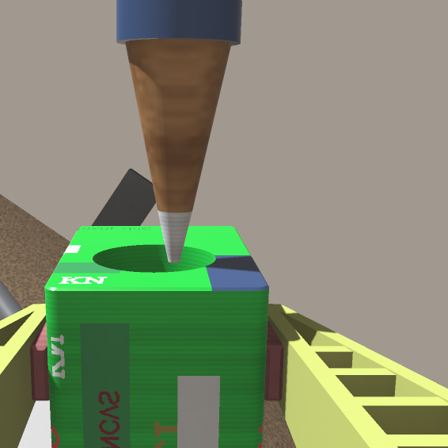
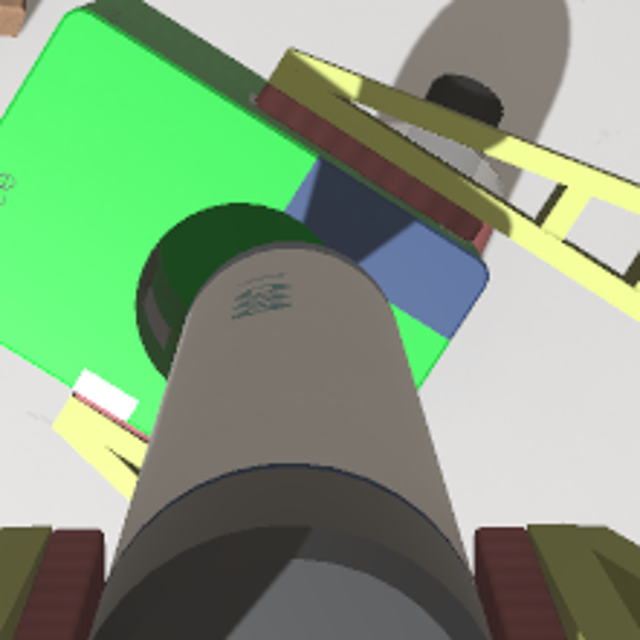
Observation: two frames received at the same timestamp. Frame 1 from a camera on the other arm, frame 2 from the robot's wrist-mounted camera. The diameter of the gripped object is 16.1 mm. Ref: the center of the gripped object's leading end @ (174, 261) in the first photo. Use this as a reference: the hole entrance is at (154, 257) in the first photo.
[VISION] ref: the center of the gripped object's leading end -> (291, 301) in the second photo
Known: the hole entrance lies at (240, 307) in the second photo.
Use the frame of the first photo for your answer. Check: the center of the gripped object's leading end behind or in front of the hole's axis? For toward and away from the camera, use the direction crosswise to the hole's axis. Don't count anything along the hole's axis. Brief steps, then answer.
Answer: Leading end at (174, 261), hole at (154, 257)
Gap along the axis ≈ 0.2 mm
Pushed straight in, it lands at (174, 262)
Its miss has a component of 5.3 px toward the viewer
Scale that way ≈ 1.61 px/mm
Offset = 5.3 / 1.61 = 3.3 mm
So: In front
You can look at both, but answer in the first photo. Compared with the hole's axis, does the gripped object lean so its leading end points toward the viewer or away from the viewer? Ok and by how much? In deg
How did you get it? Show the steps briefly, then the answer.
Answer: If it were straight, the gripped object would be seen about 77° from end-on
It's seen about 77° from end-on
Its tail end leans 77 - 77 = 0°
So: 0 deg
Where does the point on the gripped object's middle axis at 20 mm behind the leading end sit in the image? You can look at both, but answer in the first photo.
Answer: (176, 114)
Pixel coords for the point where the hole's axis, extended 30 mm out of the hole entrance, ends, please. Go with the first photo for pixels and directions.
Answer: (153, 38)
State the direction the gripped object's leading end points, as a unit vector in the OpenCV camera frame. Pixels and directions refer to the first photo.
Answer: [-0.01, 0.97, 0.25]
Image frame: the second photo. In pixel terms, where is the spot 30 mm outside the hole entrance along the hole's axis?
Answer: (232, 366)
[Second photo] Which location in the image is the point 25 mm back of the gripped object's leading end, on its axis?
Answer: (290, 342)
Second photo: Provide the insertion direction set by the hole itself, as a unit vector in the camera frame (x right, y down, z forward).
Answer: [-0.01, -0.20, 0.98]
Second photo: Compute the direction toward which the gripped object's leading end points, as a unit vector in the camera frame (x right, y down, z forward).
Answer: [-0.01, -0.18, 0.98]
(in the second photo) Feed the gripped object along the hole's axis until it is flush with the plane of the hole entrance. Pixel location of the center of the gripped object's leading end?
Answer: (290, 300)
